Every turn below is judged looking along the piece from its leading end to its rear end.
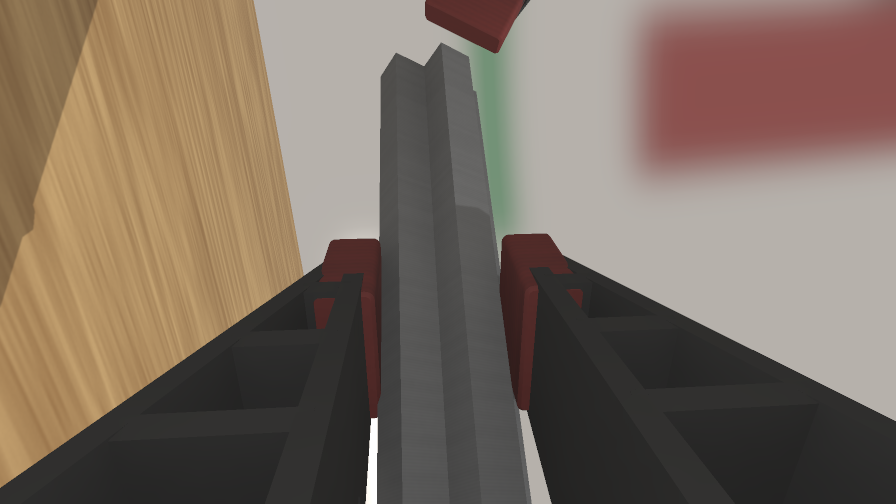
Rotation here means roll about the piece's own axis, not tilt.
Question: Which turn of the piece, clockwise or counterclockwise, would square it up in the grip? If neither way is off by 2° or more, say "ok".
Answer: clockwise
